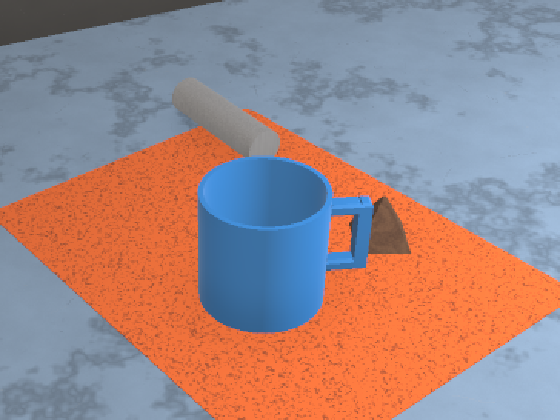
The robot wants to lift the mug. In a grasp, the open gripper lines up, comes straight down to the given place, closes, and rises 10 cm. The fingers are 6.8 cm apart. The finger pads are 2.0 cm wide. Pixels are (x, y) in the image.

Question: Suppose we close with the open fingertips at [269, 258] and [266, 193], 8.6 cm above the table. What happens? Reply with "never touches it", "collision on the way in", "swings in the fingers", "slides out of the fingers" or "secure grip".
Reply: never touches it
